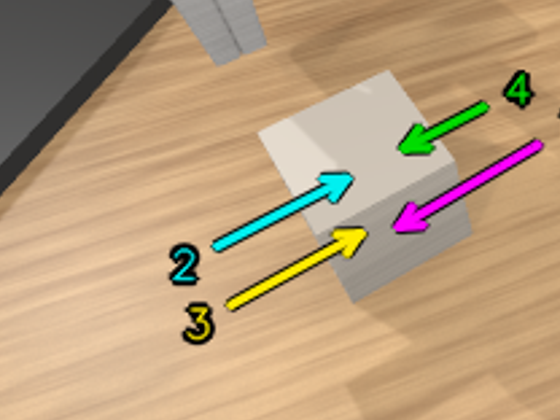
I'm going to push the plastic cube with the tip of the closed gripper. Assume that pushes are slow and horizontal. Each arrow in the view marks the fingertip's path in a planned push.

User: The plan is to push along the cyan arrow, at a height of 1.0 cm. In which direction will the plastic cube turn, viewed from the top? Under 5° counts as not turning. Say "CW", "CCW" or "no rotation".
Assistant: CW
